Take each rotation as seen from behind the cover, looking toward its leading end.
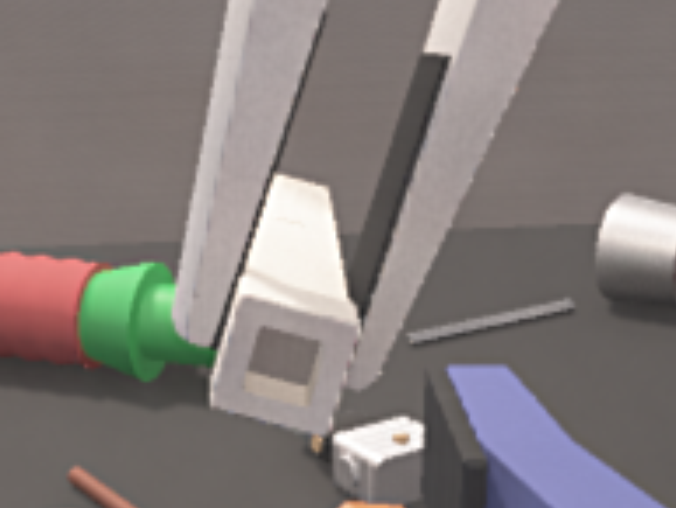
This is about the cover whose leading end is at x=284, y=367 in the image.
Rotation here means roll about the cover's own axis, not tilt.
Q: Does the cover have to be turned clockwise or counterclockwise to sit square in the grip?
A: counterclockwise
